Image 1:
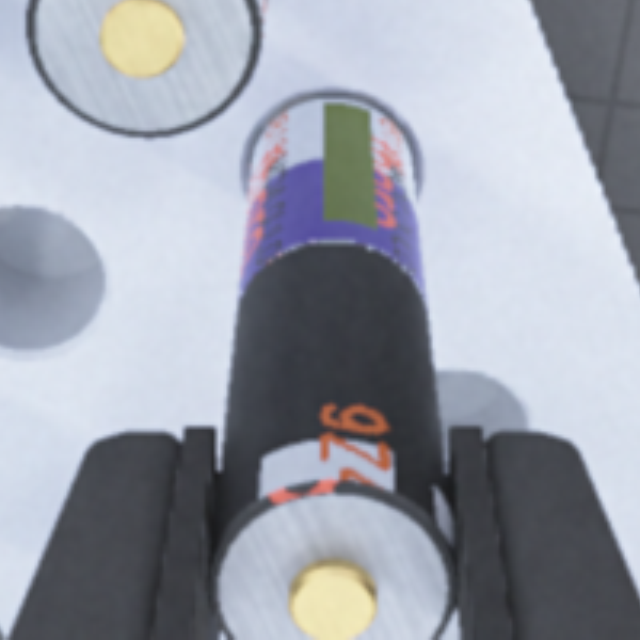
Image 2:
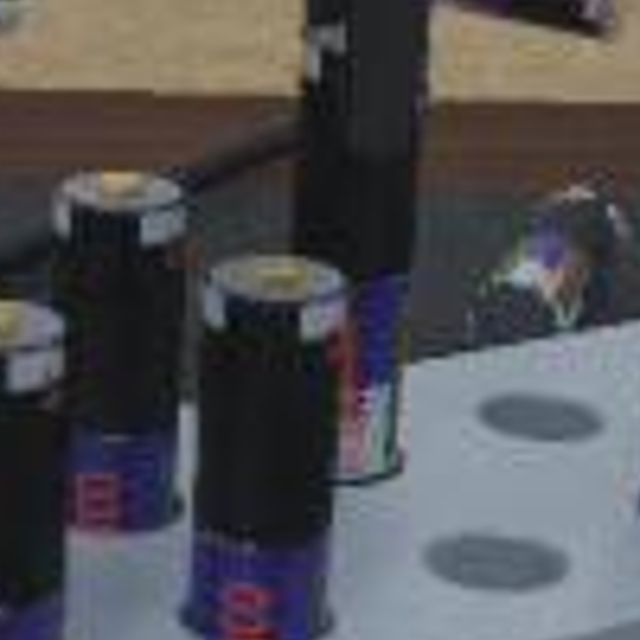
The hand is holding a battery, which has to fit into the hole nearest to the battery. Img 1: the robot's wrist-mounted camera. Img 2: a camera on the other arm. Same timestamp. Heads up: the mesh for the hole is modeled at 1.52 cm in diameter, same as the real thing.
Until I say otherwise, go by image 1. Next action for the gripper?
It's lined up and straight, so slide it straight in.
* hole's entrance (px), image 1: [332, 171]
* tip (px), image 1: [331, 170]
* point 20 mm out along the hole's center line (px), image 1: [332, 296]
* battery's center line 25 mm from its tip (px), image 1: [332, 332]
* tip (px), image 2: [335, 456]
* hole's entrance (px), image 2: [337, 458]
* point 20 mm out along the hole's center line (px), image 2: [349, 298]
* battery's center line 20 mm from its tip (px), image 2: [347, 297]
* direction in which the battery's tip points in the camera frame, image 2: [-0.03, 0.90, 0.44]
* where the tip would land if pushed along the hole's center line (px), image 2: [335, 458]
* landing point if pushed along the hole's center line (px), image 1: [331, 169]
